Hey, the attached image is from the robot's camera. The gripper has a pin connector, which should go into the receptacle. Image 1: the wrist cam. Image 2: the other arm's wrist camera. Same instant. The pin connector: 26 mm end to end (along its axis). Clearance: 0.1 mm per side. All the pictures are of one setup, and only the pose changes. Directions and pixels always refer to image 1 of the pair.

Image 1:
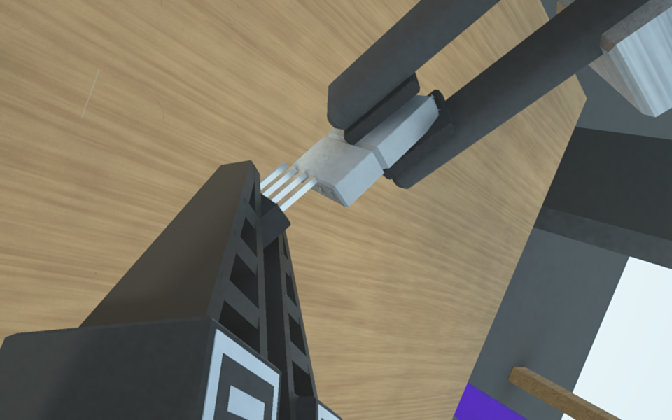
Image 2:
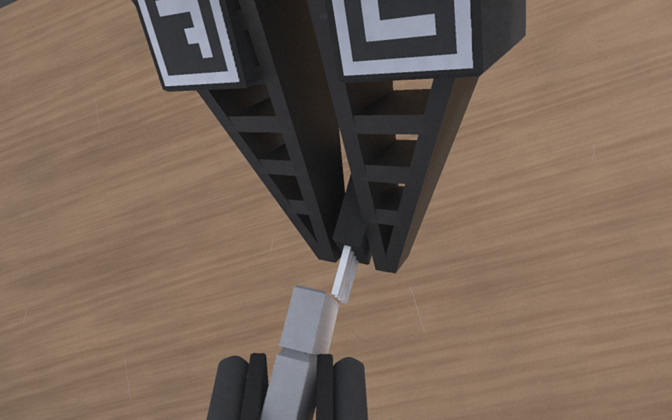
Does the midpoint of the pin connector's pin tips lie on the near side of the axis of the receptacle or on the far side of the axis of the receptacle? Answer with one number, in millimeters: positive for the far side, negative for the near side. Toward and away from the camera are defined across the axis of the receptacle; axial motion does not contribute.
0.8
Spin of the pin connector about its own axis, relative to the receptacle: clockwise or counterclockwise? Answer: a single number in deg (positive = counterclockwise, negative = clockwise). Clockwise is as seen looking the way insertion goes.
-1
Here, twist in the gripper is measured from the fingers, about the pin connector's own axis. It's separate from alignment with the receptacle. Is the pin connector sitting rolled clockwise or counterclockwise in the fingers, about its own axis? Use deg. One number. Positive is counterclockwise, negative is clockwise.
20
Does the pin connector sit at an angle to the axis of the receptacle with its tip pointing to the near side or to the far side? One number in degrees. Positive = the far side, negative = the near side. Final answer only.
1
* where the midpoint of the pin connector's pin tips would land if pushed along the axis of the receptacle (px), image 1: (300, 170)

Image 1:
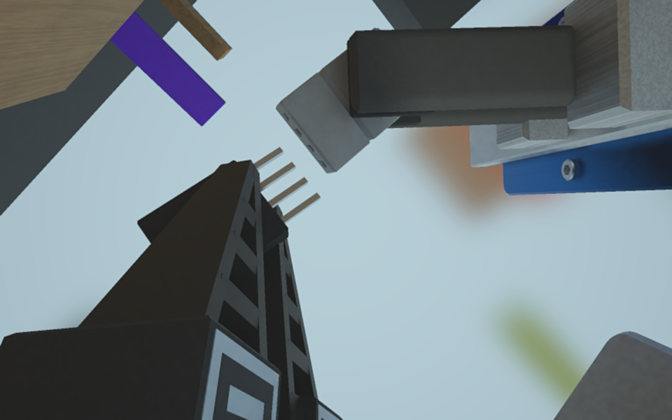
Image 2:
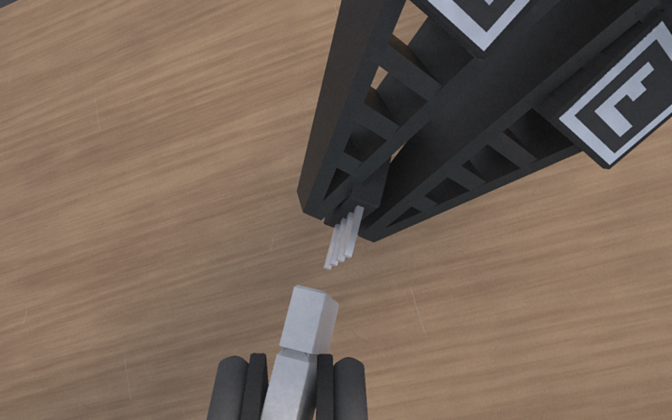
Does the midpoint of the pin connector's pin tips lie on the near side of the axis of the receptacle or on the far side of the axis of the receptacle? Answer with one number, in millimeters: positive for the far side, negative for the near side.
-1.9
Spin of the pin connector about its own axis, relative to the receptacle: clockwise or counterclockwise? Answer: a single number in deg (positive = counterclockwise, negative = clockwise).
23
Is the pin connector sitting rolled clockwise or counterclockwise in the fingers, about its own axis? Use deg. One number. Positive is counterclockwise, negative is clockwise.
-23
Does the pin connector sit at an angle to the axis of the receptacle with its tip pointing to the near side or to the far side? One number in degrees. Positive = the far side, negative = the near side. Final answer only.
1
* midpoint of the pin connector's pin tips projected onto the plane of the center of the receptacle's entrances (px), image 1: (320, 155)

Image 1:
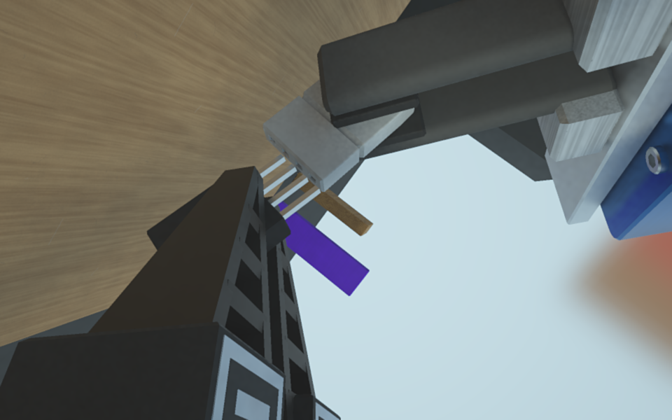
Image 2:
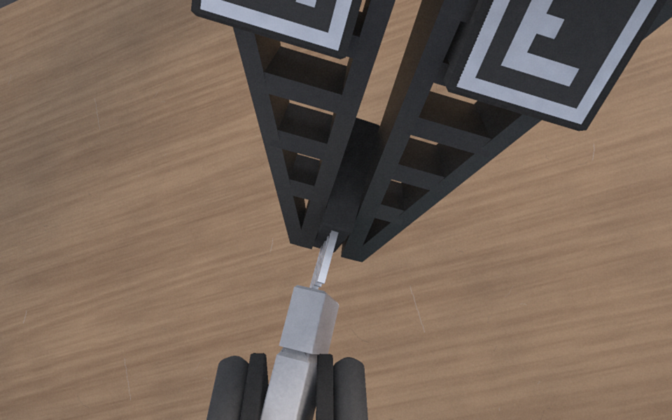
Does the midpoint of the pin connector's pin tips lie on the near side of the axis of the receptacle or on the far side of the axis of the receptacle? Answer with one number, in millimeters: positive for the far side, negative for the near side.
-1.0
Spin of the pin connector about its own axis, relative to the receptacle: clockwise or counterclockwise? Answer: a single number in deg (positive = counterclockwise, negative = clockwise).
17
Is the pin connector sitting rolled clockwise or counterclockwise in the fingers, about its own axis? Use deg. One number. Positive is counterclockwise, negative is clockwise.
0
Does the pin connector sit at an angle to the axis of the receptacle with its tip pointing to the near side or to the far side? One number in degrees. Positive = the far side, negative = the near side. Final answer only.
-1
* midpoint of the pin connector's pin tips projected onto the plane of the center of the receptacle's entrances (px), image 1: (302, 170)
